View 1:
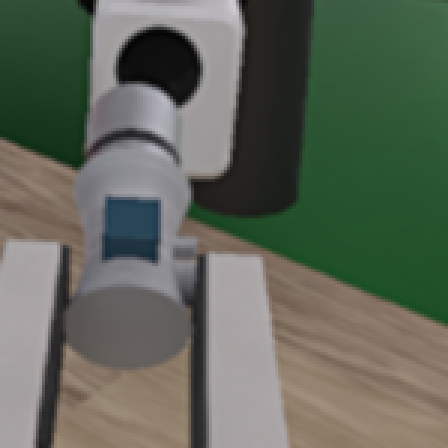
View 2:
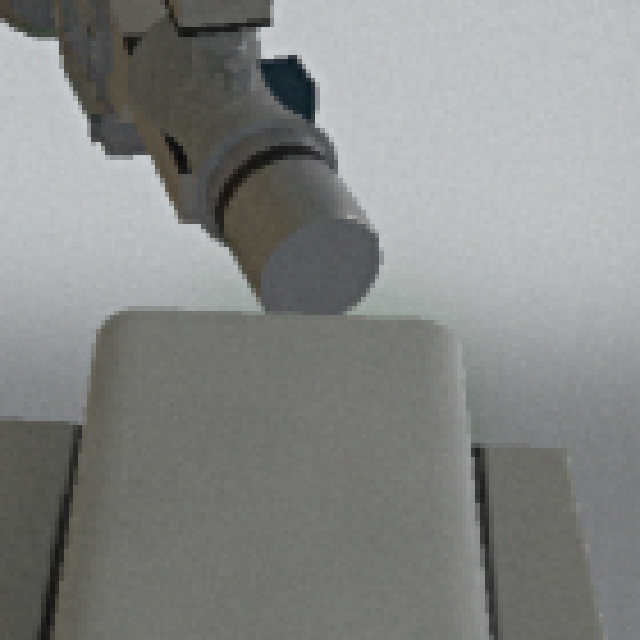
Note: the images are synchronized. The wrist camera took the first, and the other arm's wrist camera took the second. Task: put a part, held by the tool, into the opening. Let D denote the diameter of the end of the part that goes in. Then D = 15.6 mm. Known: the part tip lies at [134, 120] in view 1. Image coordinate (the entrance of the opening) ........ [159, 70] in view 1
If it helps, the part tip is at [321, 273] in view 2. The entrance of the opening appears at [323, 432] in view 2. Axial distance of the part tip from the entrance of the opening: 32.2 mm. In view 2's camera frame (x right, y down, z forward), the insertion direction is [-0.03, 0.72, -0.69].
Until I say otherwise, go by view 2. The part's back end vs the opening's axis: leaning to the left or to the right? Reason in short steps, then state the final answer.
Leading end at [321, 273]
30 mm back along its center line: [235, 134]
If it were straight, that would be at [320, 133]
The difference has a component of 84.4 px to the left
At about 7.94 px/mm, that's 84.4 / 7.94 = 10.6 mm
Its back end leans asin(10.6 / 30) = 21° that way, so its leading end points to the right
So: left
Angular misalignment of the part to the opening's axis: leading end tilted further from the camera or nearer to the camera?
further
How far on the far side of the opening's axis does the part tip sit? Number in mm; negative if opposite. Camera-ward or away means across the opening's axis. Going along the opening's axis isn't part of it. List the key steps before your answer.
View 2: leading end at [321, 273], opening at [323, 432]
View 1: leading end at [134, 120], opening at [159, 70]
Let g be the gap along the axis, d the offset away from view 2's camera, and s the offset to the right in view 2
s ≈ -0.1 mm
In view 2 it looks 18.0 mm out along the axis: 0.65 g - 0.76 d = 18.0
In view 1 it looks -3.9 mm across the axis (right is positive): -0.99 d + 0.12 s = -3.9
Solving: g = 32.3 mm, d = 3.9 mm
So: 3.9
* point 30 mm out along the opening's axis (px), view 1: [157, 118]
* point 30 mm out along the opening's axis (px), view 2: [322, 255]
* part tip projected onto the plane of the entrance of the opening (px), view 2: [322, 462]
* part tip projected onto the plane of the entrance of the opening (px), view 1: [138, 68]
